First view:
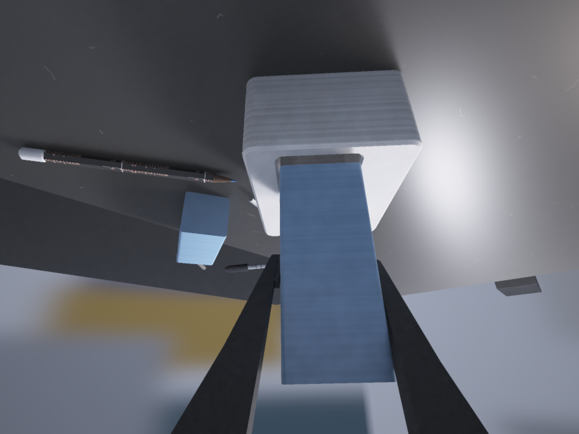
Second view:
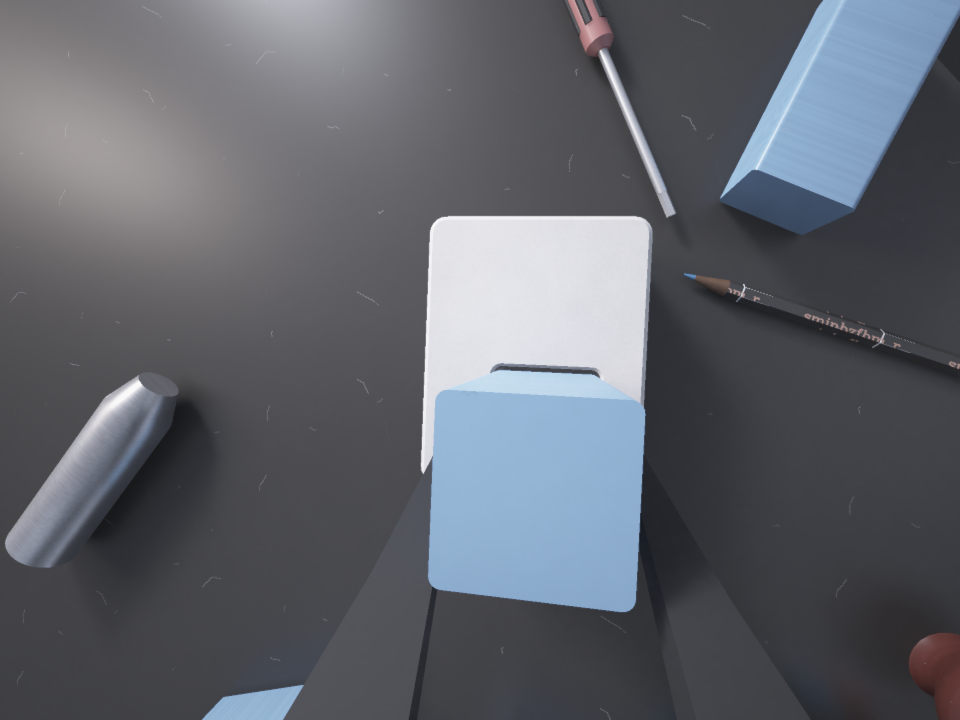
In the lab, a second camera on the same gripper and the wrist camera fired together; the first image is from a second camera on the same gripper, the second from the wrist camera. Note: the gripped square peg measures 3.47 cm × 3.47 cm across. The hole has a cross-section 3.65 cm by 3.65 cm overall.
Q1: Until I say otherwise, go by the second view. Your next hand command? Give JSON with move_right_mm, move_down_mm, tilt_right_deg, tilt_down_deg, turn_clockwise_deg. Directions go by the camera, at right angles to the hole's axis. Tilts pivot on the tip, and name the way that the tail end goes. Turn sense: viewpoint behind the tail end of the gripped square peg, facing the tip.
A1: {"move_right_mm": 0.2, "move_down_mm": -0.4, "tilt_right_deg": 0, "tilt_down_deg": 0, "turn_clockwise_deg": 0}
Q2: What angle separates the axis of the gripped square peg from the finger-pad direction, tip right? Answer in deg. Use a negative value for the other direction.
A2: 5
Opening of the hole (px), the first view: (317, 180)
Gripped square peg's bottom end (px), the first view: (318, 186)
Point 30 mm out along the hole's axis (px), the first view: (321, 238)
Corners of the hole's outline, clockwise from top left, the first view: (276, 158), (362, 154), (349, 197), (281, 200)
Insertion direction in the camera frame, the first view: [-0.02, -0.90, 0.44]
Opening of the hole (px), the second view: (543, 421)
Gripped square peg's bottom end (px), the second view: (543, 424)
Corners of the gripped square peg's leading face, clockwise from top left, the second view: (493, 369), (598, 375), (593, 480), (489, 471)
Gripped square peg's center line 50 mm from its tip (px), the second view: (538, 458)
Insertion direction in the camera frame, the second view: [0.15, -0.02, 0.99]
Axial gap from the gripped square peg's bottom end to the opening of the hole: 3.5 mm
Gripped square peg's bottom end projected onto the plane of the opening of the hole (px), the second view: (543, 422)
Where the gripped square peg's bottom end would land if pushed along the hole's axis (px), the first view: (317, 179)
